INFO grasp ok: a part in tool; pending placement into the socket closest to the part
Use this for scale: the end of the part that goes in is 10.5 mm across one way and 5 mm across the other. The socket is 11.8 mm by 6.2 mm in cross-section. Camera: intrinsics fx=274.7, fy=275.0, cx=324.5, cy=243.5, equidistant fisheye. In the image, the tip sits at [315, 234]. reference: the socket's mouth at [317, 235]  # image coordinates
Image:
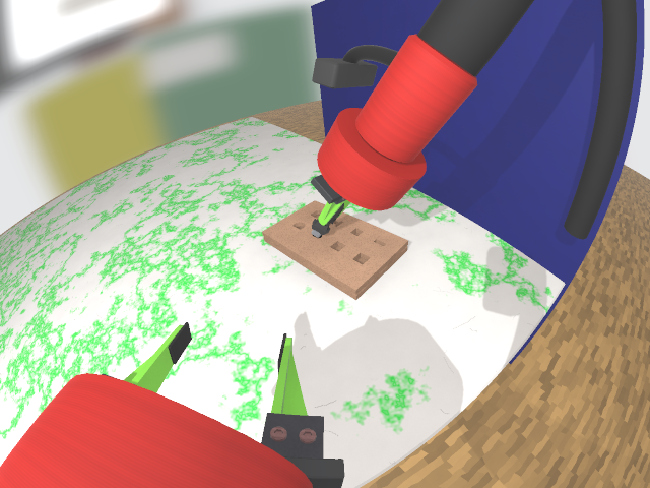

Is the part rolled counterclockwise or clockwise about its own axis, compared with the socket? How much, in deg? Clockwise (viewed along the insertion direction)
Can't tell exactly from this view: somewhere between 8° clockwise and 34° counterclockwise. A closer look or another angle would help.
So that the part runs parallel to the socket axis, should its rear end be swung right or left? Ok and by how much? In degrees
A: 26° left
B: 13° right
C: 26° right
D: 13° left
A
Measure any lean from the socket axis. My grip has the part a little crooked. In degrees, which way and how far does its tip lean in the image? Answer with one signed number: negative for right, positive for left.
26°
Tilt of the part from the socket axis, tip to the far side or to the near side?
far side
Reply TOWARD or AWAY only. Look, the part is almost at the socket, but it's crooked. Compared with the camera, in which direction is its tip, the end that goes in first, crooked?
AWAY
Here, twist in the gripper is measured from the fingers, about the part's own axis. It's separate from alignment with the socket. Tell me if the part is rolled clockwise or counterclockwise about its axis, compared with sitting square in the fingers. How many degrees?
Hard to tell from this view: somewhere between 2° counterclockwise and 43° counterclockwise. I'd look again from closer, or from another side.
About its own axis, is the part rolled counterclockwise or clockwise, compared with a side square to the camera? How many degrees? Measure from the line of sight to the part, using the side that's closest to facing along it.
Hard to tell from this view: somewhere between 8° clockwise and 34° counterclockwise. I'd look again from closer, or from another side.
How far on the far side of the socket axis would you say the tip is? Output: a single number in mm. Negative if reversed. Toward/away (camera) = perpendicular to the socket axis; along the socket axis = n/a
-1.5
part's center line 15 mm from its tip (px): [320, 226]
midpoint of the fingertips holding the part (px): [327, 219]
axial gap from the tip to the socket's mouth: 2.9 mm
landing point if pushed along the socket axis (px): [315, 236]
